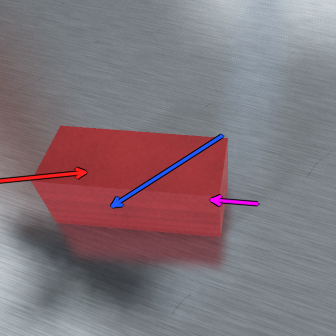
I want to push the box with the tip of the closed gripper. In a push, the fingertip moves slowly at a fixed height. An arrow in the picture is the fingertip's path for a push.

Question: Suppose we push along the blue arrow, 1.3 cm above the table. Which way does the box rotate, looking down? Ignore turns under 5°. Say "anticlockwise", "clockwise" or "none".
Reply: clockwise
